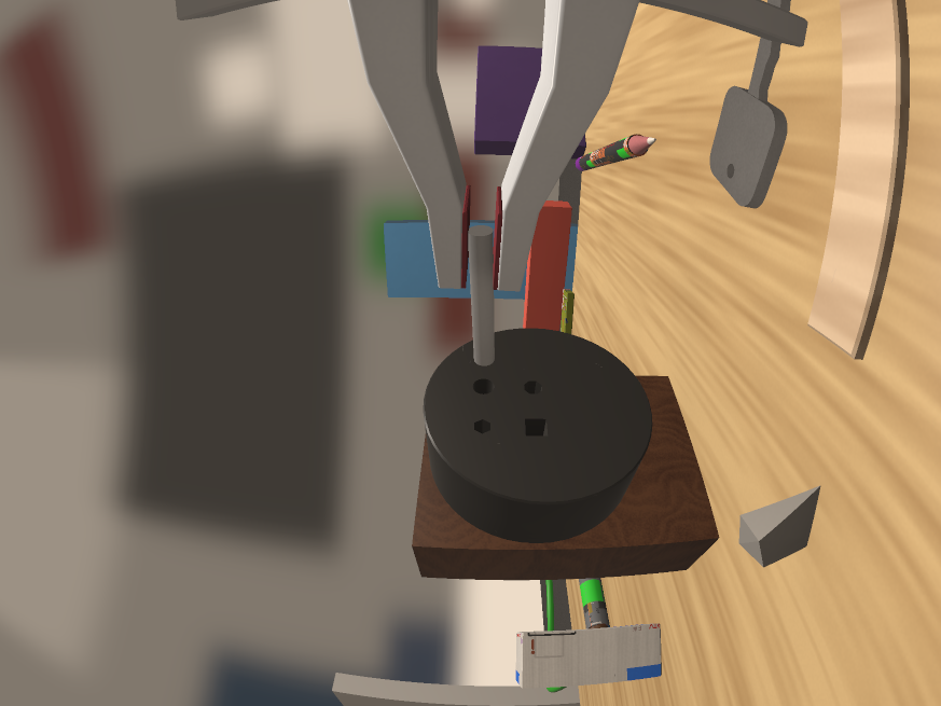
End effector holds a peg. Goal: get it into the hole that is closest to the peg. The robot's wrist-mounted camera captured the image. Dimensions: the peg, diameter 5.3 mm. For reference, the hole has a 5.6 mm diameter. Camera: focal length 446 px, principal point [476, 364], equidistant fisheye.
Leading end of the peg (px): [484, 358]
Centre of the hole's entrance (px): [483, 386]
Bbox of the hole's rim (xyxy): [472, 378, 493, 394]
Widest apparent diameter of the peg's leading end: 20 px
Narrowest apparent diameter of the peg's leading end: 14 px
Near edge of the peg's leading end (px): [484, 365]
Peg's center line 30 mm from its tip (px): [481, 256]
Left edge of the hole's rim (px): [472, 386]
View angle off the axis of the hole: 44°
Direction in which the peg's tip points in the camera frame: [0.03, 0.73, 0.69]
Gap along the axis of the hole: 7 mm
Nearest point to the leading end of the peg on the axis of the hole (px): [483, 367]
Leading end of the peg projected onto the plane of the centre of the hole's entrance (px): [483, 378]

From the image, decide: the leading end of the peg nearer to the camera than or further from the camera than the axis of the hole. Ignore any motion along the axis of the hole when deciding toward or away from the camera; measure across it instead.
Further

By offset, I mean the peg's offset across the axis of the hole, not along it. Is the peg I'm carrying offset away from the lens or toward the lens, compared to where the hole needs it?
It's offset away from the lens.

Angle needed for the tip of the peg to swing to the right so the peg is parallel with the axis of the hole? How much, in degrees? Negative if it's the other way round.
-2

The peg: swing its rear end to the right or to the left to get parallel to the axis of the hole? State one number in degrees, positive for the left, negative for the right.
-2

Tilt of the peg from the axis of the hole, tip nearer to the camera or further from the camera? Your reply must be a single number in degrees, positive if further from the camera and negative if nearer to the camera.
0

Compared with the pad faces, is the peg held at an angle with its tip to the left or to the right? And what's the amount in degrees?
Right, 4°
